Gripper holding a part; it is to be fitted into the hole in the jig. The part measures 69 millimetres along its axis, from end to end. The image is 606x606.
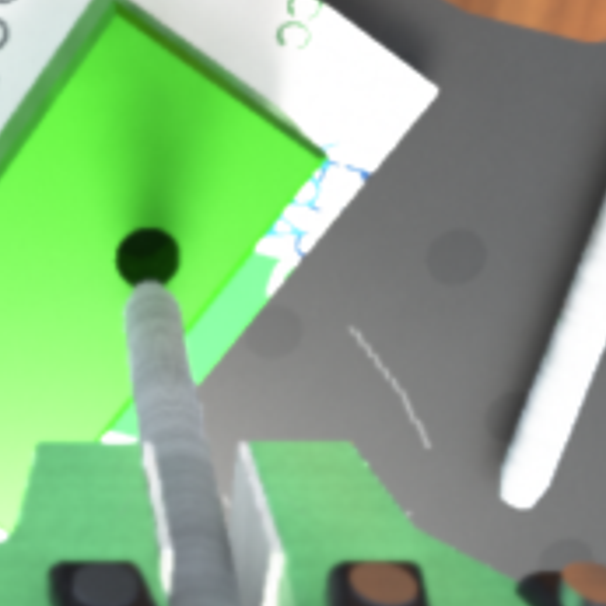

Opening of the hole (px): (147, 258)
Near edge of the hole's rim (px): (140, 228)
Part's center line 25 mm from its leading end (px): (164, 393)
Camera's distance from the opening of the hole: 15.6 cm
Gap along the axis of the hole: 0 mm
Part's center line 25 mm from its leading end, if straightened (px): (168, 374)
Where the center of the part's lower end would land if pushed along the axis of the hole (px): (149, 297)

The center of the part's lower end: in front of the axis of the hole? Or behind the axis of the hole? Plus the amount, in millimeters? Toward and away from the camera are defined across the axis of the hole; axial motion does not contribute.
Behind, 6 mm

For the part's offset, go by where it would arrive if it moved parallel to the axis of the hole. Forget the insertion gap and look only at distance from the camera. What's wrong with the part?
Too far from the camera.

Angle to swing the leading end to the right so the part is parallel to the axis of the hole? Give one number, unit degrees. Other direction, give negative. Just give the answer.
-2

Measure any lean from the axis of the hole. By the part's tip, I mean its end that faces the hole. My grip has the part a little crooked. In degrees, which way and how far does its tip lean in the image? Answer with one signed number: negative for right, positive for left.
-2°

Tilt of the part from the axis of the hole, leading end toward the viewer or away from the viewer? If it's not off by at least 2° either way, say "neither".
Toward

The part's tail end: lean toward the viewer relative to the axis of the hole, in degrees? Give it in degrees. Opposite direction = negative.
-5
